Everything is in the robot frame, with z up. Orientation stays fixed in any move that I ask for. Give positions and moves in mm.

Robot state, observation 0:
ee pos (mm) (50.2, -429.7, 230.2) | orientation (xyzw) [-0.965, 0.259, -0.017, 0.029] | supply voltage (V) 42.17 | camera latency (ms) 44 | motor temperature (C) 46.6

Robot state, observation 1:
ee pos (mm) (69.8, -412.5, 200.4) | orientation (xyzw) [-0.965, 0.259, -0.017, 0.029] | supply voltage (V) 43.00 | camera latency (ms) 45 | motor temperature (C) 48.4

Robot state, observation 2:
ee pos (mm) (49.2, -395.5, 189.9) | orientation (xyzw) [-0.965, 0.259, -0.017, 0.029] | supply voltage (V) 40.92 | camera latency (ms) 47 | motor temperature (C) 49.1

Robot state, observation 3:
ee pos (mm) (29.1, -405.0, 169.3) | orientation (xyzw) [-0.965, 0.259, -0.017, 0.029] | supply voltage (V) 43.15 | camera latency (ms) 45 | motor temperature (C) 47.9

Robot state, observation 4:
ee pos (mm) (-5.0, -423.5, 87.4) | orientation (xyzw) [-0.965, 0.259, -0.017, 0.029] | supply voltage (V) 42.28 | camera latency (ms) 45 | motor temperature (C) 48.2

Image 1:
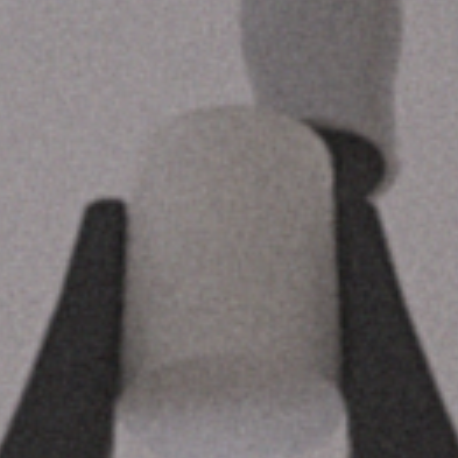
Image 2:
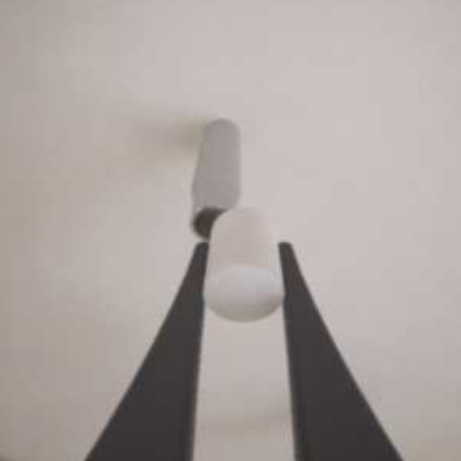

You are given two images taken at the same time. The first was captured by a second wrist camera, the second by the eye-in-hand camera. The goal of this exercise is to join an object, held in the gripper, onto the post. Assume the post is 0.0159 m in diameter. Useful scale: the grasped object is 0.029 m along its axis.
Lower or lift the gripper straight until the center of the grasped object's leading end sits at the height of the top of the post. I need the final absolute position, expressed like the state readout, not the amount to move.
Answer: (-5.0, -423.5, 85.3)

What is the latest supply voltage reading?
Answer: 42.28 V

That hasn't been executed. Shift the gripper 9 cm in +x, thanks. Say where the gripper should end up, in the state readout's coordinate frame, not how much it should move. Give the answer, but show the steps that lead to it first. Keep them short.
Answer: Now at (-5.0, -423.5, 87.4)
Move by (90.0, 0.0, 0.0)
x: -5.0 + 90.0 = 85.0
y: -423.5 + 0.0 = -423.5
z: 87.4 + 0.0 = 87.4
Final answer: (85.0, -423.5, 87.4)
